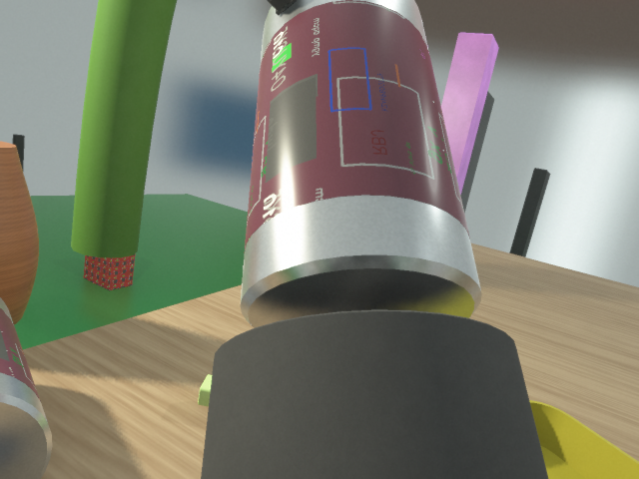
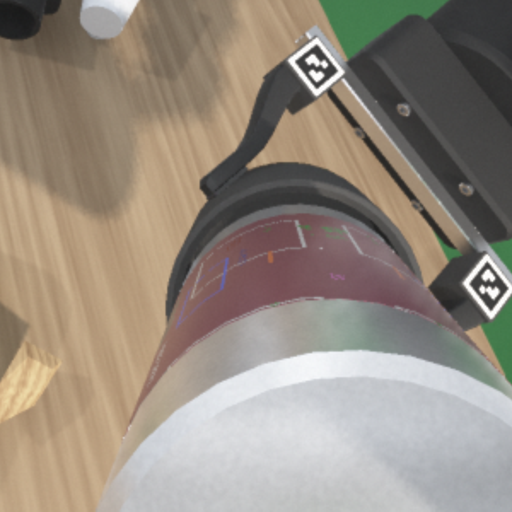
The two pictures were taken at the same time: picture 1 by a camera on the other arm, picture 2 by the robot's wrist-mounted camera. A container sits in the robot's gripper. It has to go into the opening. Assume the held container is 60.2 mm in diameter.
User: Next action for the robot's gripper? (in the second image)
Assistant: It's lined up and straight, so push it straight in.
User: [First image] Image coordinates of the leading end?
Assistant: x=359, y=318
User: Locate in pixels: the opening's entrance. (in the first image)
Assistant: x=361, y=363
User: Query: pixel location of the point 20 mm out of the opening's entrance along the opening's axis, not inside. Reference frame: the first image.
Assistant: x=356, y=287
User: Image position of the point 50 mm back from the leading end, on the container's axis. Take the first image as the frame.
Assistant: x=349, y=166
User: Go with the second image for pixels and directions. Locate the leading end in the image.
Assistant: x=297, y=323
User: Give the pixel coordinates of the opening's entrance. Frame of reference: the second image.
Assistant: x=296, y=310
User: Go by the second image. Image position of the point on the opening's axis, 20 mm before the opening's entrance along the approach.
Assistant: x=300, y=333
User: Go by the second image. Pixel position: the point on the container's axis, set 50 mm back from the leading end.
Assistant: x=311, y=405
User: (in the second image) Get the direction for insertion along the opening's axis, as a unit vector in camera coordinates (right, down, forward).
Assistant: [0.00, -0.01, 1.00]
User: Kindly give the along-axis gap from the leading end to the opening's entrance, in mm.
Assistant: 11.4 mm
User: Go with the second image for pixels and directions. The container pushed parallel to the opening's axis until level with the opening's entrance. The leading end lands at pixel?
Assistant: x=294, y=310
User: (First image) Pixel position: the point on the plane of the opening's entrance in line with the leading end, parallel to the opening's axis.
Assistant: x=362, y=363
